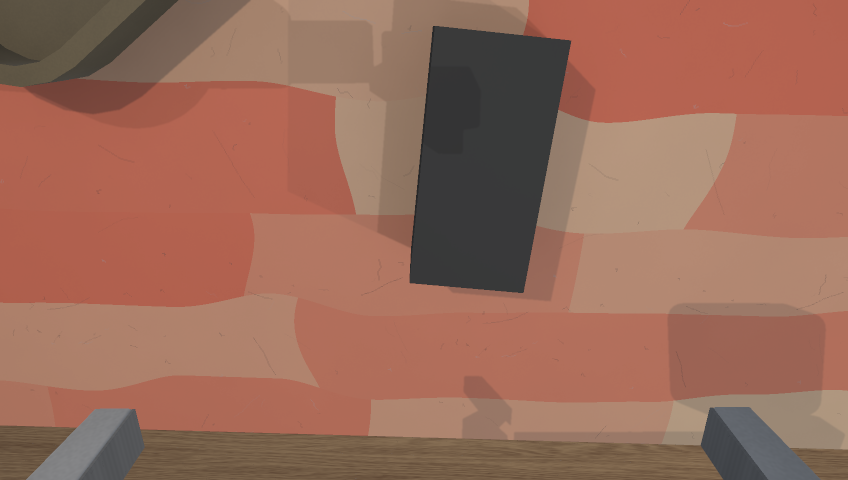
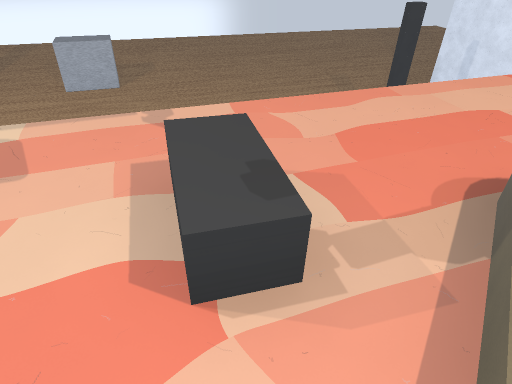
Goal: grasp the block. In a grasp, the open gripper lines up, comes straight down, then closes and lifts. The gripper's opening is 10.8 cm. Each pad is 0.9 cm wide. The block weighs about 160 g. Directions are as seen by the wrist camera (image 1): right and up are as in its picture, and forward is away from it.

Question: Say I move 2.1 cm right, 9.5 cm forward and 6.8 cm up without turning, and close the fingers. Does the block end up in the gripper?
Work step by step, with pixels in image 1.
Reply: Open fingertips: (334, 152) and (626, 151)
Their height above the table: 4.0 cm
Way in: clear.
Between the pads: nothing. They close 0.2 cm short of it.
Answer: No

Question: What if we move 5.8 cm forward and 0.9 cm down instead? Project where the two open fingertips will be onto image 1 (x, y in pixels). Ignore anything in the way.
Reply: (243, 389) and (603, 388)

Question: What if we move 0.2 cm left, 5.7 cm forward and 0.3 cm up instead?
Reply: (233, 351) and (595, 350)
